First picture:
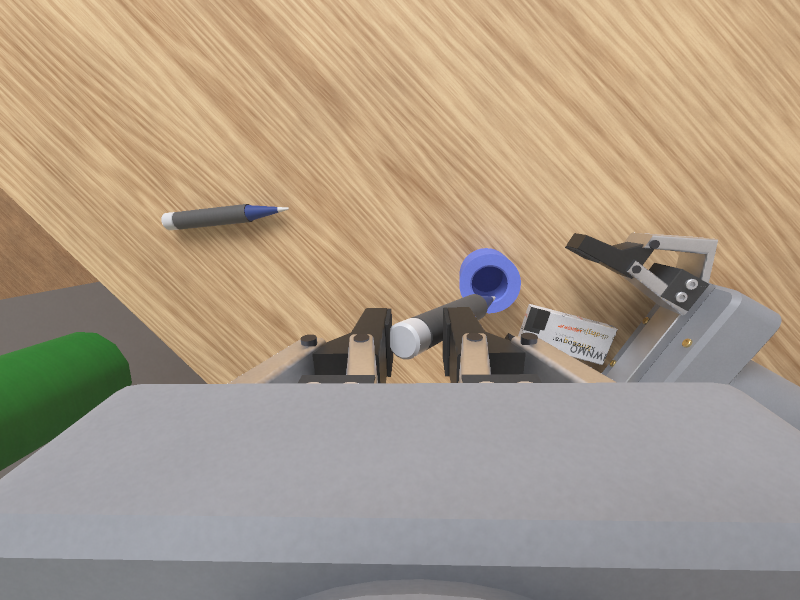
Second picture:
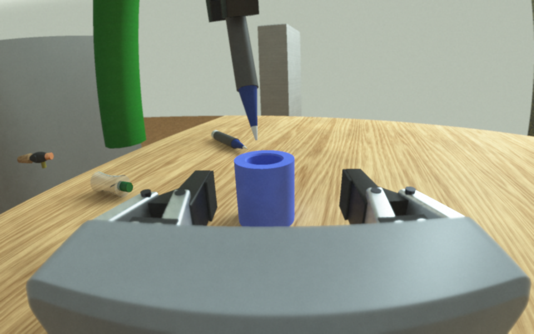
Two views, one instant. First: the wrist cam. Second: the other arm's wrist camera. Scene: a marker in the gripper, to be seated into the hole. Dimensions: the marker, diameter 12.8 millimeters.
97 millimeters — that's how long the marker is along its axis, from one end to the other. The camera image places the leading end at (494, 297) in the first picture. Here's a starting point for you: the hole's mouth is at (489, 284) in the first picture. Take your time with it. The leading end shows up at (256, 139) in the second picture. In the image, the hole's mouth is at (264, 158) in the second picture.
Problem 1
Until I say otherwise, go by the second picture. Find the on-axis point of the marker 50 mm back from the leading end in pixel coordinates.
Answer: (242, 58)

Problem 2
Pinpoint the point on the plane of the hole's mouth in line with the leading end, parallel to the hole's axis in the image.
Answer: (257, 160)

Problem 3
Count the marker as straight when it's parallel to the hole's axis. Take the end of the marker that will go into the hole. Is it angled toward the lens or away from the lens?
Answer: Toward the lens

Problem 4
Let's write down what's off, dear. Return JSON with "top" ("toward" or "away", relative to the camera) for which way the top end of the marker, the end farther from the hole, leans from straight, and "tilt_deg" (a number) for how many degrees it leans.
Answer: {"top": "away", "tilt_deg": 22}

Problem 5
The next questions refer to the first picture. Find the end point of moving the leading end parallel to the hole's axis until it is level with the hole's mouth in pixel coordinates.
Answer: (492, 293)

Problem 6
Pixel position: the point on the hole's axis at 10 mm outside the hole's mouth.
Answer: (491, 287)

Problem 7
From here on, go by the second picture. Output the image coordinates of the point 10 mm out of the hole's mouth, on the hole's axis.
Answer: (263, 141)

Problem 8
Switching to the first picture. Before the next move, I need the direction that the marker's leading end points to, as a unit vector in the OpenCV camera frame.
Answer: [0.53, -0.17, 0.83]

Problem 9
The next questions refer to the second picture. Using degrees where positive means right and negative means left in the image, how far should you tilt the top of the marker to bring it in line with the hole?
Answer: 7°

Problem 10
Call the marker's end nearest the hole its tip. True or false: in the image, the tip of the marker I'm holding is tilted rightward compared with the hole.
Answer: True

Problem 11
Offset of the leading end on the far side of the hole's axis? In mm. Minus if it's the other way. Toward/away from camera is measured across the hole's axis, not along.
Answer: -4

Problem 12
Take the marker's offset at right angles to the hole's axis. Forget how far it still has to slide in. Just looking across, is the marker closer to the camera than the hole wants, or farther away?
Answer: closer

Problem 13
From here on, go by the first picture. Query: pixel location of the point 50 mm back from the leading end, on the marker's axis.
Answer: (458, 314)
